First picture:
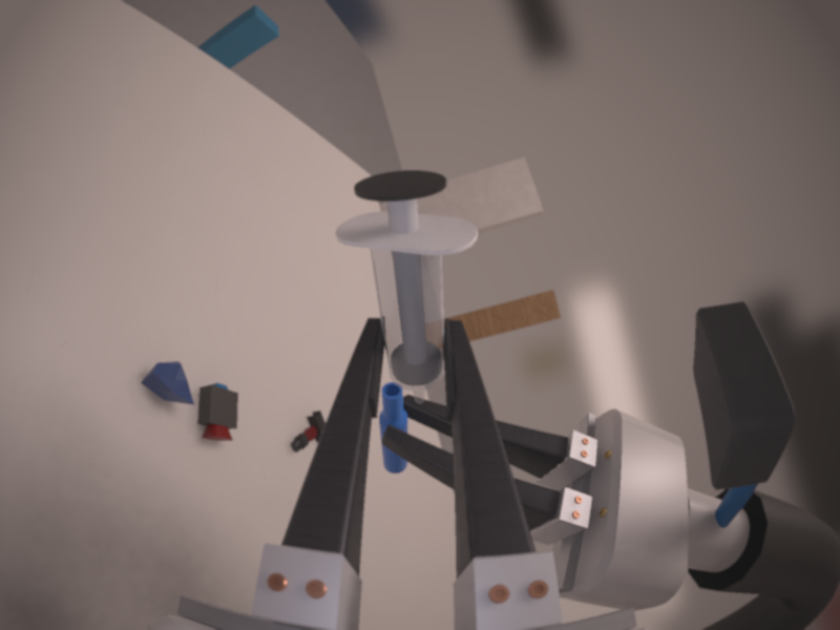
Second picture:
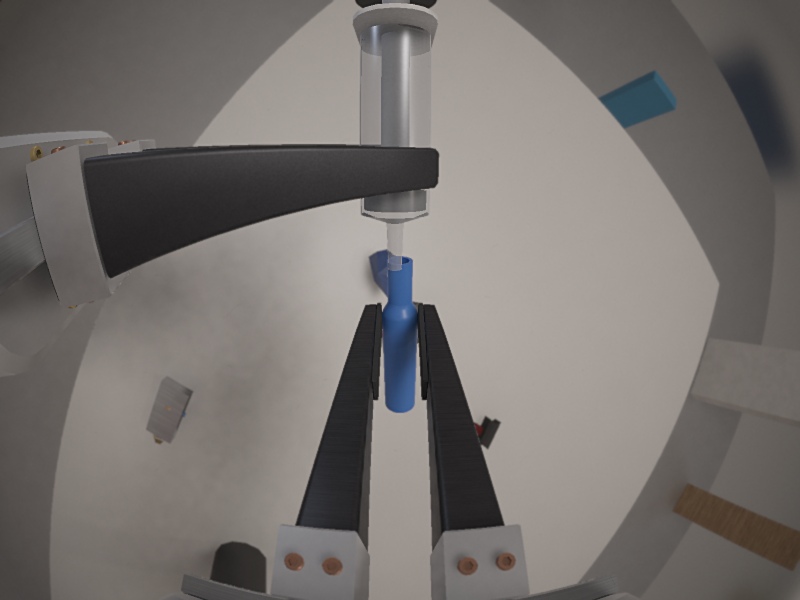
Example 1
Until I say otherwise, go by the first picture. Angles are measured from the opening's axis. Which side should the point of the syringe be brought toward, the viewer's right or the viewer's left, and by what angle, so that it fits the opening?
The viewer's left, 5°
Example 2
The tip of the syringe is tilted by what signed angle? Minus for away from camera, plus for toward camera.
+2°
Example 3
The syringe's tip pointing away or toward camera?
toward
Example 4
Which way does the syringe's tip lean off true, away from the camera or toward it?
Toward
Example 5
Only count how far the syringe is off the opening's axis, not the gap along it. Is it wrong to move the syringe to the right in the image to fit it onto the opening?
Yes
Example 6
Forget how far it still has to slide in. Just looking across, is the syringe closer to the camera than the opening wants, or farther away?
closer
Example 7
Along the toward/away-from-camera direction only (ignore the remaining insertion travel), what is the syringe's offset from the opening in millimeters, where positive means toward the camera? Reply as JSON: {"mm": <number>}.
{"mm": 7.1}
